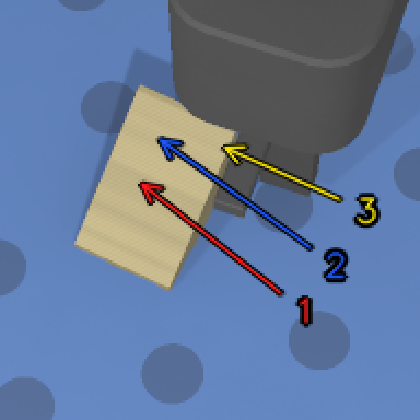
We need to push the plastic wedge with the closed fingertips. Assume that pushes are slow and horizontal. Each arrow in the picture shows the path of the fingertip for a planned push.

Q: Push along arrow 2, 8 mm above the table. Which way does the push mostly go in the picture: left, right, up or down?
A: left

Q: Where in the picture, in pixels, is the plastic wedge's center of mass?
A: [165, 177]

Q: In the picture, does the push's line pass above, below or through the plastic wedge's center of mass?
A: Above it

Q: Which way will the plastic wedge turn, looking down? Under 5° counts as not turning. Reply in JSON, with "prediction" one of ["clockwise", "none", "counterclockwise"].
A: {"prediction": "counterclockwise"}
